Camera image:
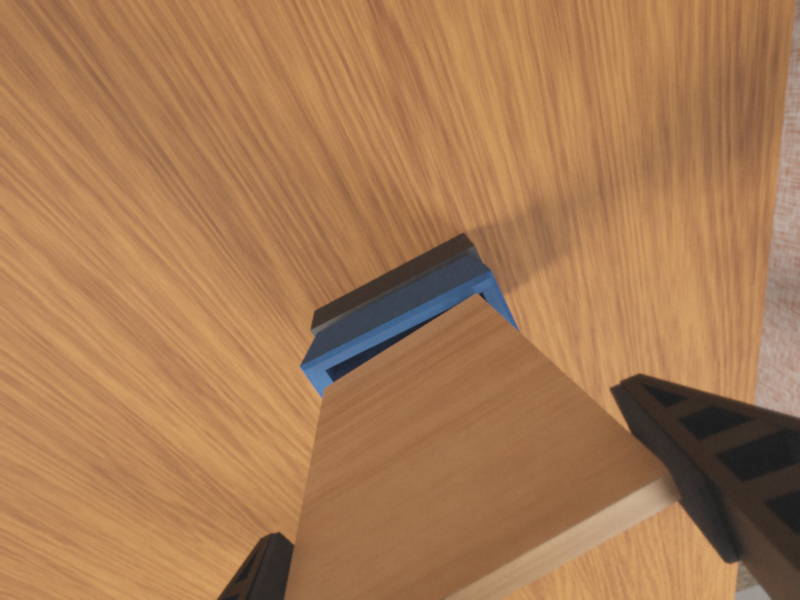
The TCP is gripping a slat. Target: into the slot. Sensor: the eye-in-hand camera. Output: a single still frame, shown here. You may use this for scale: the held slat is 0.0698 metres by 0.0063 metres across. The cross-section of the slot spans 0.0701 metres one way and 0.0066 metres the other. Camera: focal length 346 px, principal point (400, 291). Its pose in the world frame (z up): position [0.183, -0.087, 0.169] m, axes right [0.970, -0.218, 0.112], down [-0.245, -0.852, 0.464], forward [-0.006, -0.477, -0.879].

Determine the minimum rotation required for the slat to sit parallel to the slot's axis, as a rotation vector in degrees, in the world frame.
[-1, -5, 1]
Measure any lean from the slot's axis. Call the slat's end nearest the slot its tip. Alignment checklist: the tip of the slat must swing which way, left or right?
right
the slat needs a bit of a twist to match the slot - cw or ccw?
cw
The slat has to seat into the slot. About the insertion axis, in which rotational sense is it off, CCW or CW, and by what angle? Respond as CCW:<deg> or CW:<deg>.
CCW:4
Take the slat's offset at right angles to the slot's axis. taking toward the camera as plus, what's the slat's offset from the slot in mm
-1.9 mm
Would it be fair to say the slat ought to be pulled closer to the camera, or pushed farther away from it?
pulled
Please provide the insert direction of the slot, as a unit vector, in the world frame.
[0.05, -0.20, -0.98]
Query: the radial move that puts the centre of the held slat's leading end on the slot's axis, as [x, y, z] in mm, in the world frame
[1.2, 1.7, -0.3]
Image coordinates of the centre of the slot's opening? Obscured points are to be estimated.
(405, 339)
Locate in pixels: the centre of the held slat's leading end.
(403, 347)
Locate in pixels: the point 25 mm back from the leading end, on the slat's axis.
(412, 381)
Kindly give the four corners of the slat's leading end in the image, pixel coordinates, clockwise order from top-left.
(324, 388), (476, 292), (484, 305), (333, 399)
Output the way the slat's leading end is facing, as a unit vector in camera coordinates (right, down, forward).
[-0.11, -0.29, 0.95]
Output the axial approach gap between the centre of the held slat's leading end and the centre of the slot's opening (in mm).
3.1
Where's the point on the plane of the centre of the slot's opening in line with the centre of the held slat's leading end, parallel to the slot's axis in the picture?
(403, 343)
